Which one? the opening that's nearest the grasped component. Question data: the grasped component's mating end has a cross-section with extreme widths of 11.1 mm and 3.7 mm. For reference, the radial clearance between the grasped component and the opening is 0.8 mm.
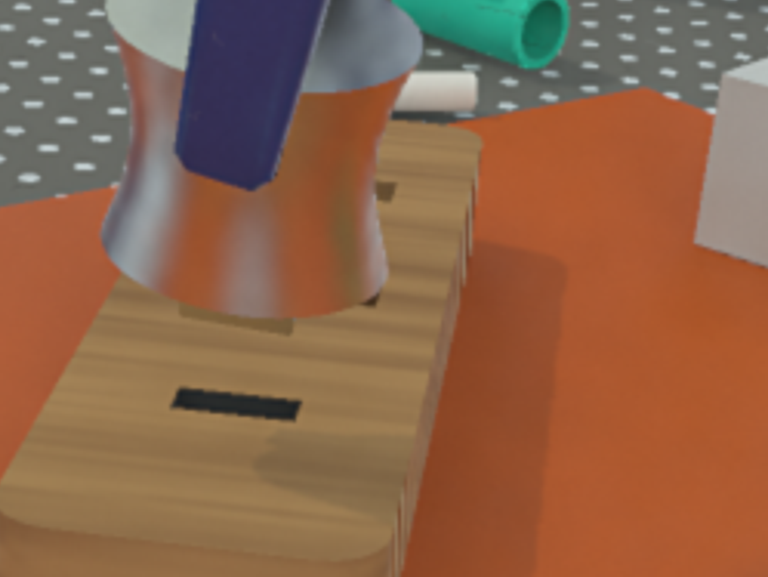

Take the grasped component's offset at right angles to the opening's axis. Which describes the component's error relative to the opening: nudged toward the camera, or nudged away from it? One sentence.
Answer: It's nudged toward the camera.

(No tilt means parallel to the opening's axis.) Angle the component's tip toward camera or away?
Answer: toward
